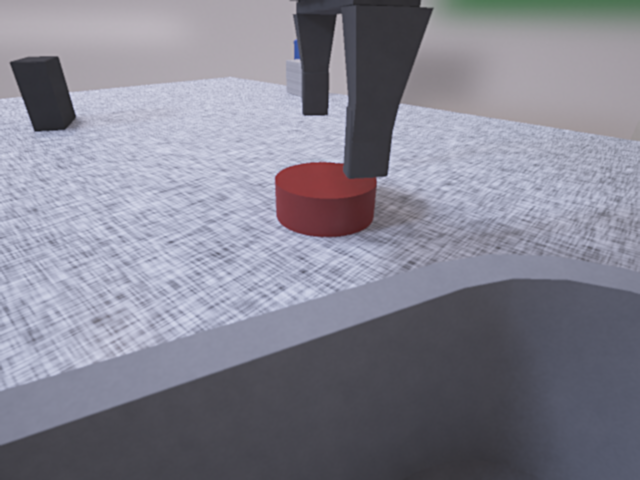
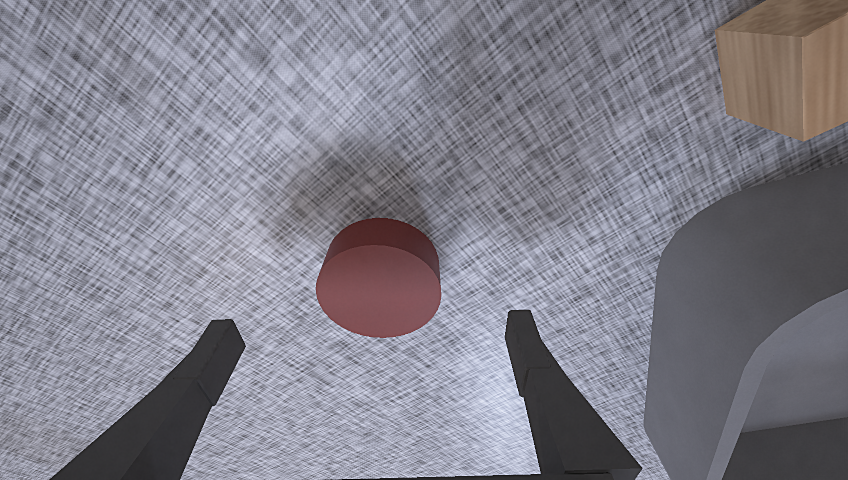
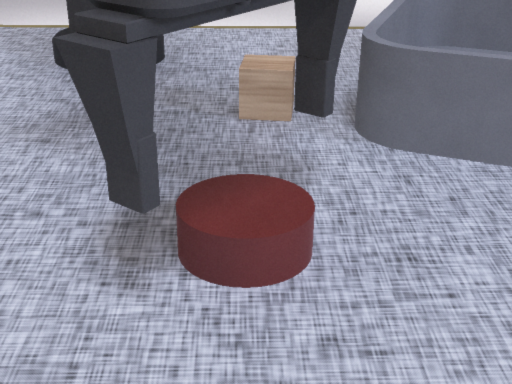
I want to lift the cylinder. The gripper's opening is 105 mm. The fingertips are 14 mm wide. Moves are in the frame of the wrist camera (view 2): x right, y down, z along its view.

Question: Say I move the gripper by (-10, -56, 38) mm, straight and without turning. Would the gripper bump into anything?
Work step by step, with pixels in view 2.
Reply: Path of the gripper's tip: (372, 328) to (364, 197)
Height above the table: 44 mm to -18 mm
After 49 mm, a finger hits the table at (494, 209).
Answer: Yes.

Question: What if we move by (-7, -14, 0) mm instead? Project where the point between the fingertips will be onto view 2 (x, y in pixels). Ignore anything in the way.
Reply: (355, 294)

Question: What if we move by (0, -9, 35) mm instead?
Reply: (383, 292)

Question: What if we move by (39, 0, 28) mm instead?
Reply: (463, 313)

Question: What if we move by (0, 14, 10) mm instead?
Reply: (376, 356)
